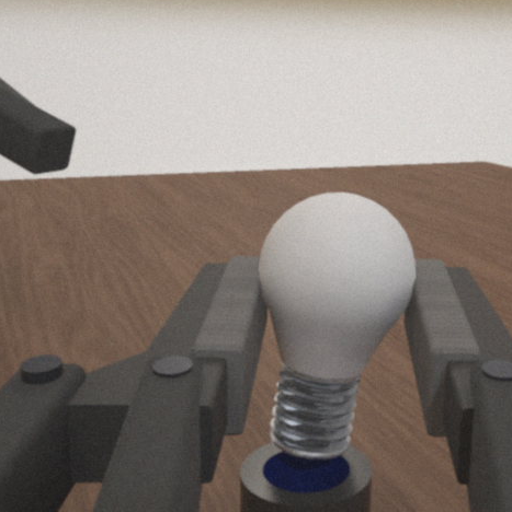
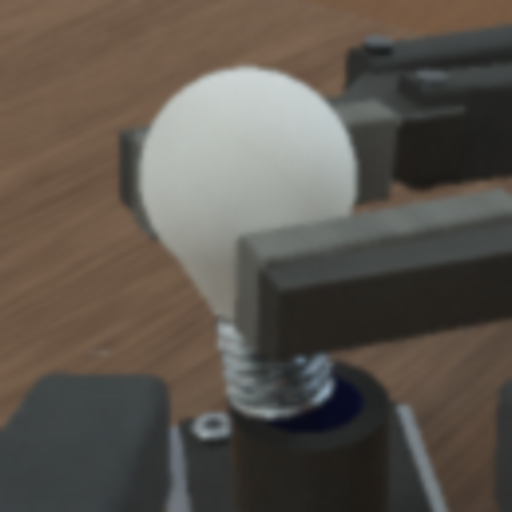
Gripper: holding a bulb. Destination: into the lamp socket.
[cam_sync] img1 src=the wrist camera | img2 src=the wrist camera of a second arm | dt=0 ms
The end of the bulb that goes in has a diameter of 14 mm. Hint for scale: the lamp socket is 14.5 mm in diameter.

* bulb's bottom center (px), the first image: (308, 441)
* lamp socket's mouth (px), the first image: (306, 468)
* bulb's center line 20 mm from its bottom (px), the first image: (327, 328)
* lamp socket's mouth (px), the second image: (309, 402)
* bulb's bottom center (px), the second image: (280, 393)
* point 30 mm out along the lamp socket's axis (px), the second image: (306, 200)
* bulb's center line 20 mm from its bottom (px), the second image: (260, 254)
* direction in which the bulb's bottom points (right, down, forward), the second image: [0.10, 0.86, 0.50]
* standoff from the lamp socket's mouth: 2.7 mm
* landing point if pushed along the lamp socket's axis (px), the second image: (281, 409)
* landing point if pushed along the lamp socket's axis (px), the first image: (308, 456)

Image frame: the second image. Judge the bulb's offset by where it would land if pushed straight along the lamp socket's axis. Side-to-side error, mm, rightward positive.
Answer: -3.7 mm

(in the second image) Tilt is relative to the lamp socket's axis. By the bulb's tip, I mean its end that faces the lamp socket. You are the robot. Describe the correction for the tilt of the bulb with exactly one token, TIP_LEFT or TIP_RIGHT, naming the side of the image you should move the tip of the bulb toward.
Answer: TIP_LEFT

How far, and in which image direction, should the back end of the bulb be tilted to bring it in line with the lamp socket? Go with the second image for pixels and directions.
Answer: 6° to the right

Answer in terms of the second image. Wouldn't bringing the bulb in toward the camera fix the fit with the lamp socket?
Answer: No

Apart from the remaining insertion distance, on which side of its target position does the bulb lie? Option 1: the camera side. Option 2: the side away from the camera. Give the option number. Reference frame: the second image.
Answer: 1

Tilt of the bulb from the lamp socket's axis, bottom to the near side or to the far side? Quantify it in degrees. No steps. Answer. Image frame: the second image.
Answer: near side, 6°

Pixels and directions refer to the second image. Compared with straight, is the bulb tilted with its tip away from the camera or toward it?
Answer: It's tilted with its tip toward the camera.
